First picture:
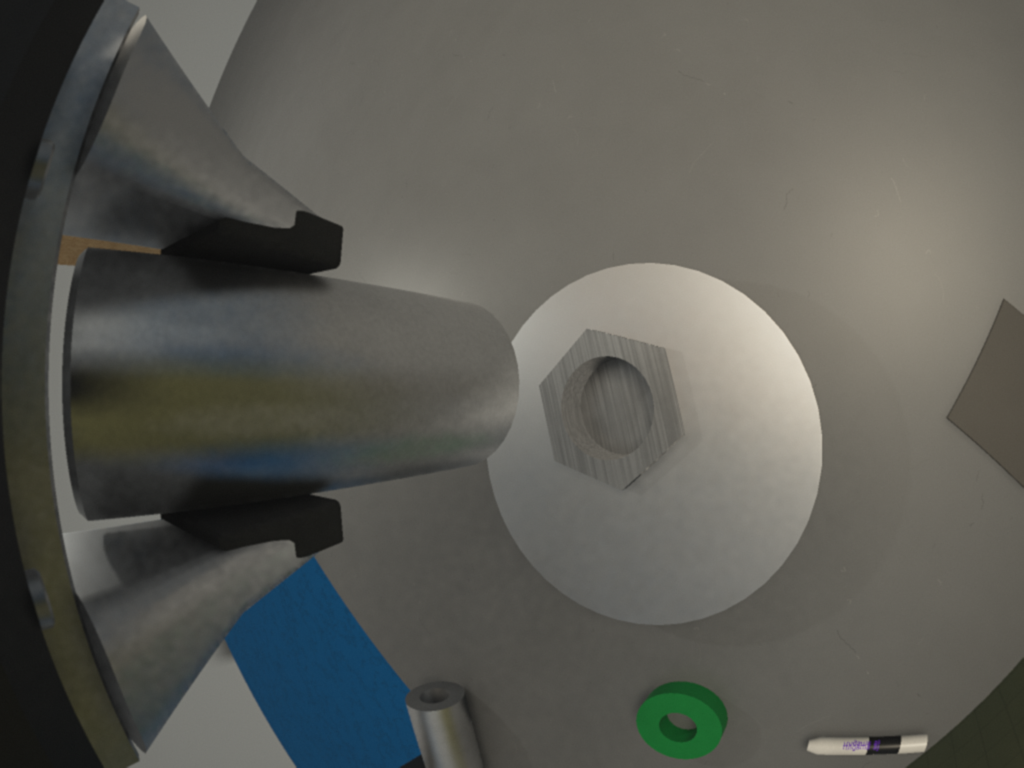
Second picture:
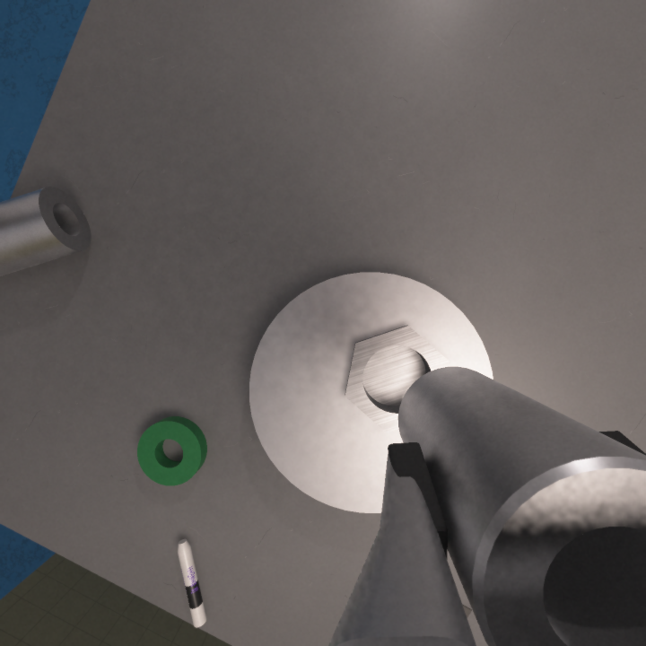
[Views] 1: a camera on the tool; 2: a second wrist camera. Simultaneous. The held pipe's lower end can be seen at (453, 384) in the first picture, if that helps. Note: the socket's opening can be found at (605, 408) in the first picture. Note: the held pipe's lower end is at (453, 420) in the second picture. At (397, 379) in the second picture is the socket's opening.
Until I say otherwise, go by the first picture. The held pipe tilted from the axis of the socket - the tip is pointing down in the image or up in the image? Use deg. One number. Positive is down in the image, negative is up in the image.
0
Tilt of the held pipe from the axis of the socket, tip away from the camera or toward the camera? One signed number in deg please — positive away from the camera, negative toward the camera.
0
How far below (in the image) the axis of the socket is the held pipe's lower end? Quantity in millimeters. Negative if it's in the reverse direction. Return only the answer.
-8.8
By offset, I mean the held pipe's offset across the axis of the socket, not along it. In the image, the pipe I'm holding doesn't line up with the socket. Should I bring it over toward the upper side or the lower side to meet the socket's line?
lower
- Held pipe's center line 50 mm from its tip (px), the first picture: (235, 384)
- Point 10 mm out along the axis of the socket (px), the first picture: (592, 409)
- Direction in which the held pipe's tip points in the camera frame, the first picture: [0.61, 0.00, 0.79]
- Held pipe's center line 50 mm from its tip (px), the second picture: (521, 494)
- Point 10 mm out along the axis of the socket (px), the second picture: (399, 383)
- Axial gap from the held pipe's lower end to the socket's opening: 76.4 mm
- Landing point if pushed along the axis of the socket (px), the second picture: (413, 378)
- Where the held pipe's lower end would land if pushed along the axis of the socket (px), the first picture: (604, 384)
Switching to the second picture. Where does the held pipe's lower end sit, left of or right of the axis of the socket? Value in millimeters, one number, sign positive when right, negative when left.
8.8
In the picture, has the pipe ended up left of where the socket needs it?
No
